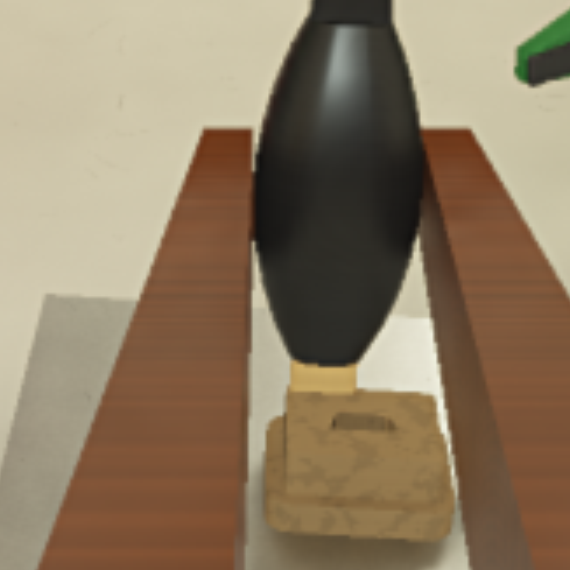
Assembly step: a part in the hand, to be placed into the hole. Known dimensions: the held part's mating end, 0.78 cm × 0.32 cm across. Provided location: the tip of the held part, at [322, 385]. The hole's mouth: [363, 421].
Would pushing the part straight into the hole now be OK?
Not yet. Tilt the part's top 2° nearer to the camera, pivoting on its leading end. Move the part 5.4 mm to the right and 4.5 mm further from the camera. Then slide it straight in.
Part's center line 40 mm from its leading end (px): [346, 69]
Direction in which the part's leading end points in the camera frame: [-0.06, 0.93, 0.35]
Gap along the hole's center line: 7.5 mm
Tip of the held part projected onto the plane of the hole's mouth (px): [316, 438]
